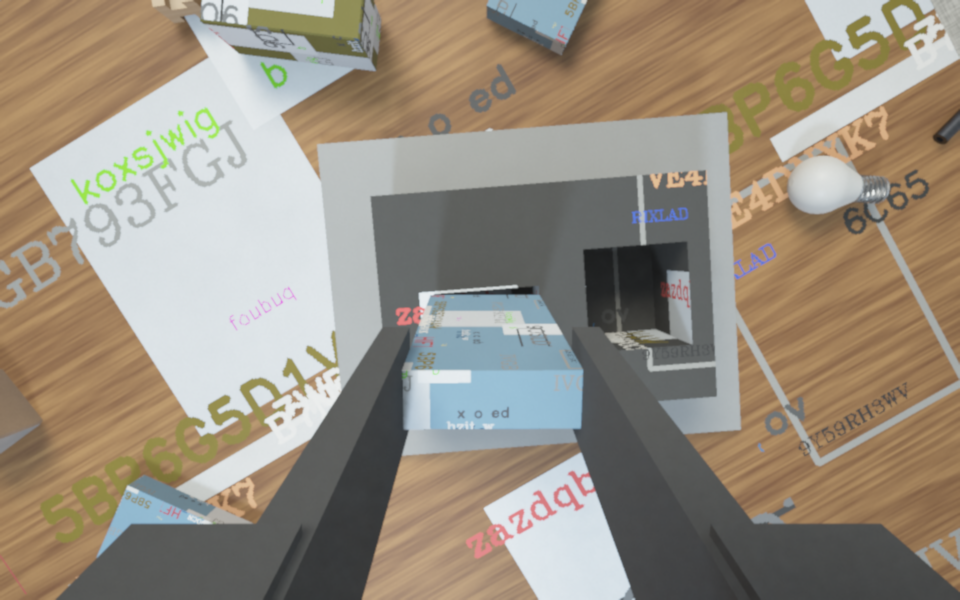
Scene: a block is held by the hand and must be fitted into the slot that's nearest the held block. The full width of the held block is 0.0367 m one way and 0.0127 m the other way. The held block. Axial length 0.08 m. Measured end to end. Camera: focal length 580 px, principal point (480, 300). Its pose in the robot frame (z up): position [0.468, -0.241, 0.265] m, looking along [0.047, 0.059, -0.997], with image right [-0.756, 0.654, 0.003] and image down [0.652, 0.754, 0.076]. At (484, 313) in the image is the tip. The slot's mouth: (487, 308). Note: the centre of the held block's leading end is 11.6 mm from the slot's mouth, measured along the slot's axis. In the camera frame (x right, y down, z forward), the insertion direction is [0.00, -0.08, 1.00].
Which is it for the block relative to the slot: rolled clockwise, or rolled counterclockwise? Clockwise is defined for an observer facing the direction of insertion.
clockwise
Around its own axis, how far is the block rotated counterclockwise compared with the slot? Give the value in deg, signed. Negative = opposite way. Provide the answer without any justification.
-4.4
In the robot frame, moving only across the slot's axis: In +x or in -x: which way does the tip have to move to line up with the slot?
-x
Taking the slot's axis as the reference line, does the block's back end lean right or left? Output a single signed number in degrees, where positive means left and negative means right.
-0.5
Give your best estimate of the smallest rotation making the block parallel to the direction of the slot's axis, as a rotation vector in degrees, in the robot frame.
[6, -4, 0]
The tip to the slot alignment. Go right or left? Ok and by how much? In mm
right, 1.1 mm
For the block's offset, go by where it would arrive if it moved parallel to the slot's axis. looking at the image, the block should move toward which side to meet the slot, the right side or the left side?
the right side
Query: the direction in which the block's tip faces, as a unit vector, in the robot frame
[-0.08, -0.10, -0.99]
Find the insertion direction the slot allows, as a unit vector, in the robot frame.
[0.00, 0.00, -1.00]
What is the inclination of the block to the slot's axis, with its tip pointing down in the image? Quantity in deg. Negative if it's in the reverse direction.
-7.2
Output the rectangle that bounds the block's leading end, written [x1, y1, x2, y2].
[430, 294, 539, 331]
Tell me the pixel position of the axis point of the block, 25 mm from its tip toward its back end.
(486, 331)
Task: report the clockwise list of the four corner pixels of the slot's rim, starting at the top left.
(433, 293), (538, 285), (541, 324), (436, 332)
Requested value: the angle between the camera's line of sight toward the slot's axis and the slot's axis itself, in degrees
5.3 degrees
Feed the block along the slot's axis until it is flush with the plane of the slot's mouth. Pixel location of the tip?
(484, 310)
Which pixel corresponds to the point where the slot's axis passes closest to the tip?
(488, 312)
